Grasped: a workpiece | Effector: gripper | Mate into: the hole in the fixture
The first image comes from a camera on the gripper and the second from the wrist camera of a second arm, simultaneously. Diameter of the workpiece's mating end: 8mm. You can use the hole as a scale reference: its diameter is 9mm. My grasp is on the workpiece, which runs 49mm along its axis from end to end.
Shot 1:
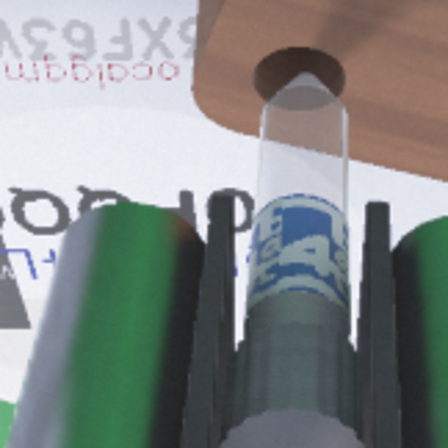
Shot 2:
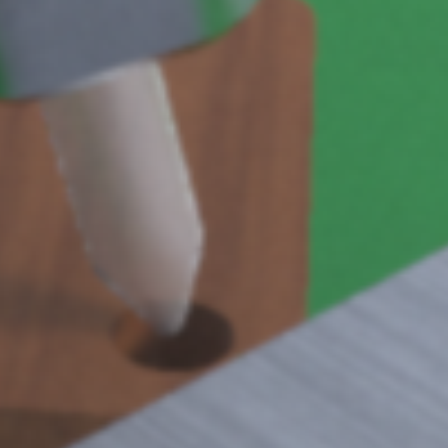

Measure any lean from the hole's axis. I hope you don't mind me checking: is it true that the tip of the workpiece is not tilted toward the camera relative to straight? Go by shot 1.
Yes

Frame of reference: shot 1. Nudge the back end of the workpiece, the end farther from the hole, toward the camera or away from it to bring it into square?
Away from it

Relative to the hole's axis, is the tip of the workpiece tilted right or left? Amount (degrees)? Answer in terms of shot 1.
1 degree right

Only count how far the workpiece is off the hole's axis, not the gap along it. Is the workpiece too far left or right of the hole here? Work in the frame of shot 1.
right

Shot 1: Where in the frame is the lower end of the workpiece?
x=306, y=81

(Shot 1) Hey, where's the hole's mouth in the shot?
x=299, y=79

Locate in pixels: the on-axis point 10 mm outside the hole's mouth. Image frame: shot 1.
x=298, y=158

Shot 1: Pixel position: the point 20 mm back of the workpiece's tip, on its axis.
x=301, y=205

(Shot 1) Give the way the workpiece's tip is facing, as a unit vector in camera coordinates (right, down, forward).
[-0.02, -0.59, 0.80]

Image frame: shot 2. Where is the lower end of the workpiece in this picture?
x=168, y=325

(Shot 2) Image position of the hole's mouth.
x=172, y=335

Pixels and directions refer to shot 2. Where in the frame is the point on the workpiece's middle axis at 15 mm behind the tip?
x=119, y=157

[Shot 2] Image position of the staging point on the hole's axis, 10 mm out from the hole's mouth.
x=177, y=216

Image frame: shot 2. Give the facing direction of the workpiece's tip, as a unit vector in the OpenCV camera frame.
[0.20, 0.71, 0.68]

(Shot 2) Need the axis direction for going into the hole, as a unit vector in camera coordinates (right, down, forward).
[-0.05, 0.78, 0.62]

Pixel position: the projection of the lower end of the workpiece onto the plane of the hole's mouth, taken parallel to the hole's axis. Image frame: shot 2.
x=168, y=330

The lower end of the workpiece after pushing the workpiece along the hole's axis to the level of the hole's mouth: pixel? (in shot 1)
x=306, y=78
